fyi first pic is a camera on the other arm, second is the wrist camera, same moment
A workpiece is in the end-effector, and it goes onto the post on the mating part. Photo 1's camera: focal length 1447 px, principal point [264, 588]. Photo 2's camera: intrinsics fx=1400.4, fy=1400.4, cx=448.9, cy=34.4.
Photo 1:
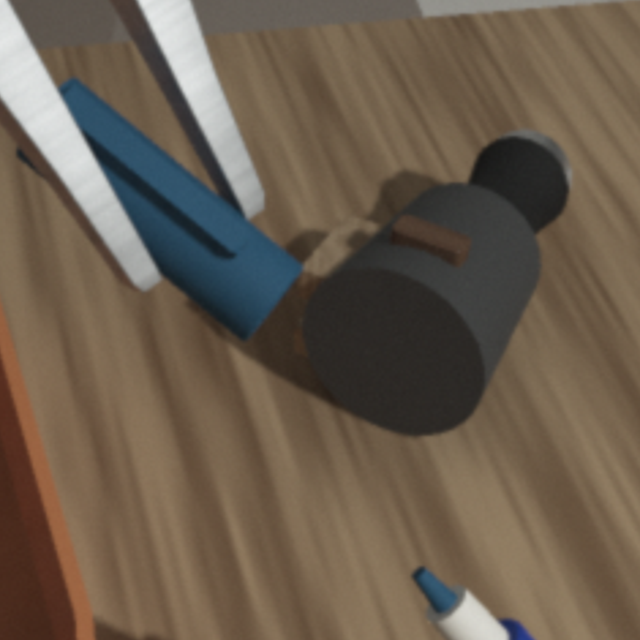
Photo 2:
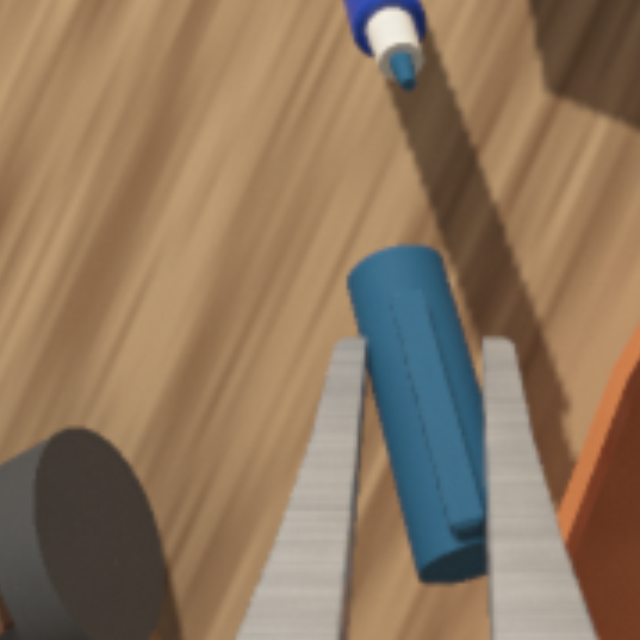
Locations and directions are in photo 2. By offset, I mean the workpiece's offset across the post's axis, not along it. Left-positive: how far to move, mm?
-8 mm
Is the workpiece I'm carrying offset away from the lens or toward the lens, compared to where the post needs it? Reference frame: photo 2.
It's offset toward the lens.
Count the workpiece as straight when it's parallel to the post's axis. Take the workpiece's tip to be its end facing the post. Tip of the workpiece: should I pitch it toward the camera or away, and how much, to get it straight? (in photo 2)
Away, 21.0°
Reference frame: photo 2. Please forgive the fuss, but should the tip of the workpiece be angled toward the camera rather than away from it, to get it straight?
No
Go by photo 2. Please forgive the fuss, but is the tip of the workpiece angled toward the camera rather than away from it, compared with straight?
Yes
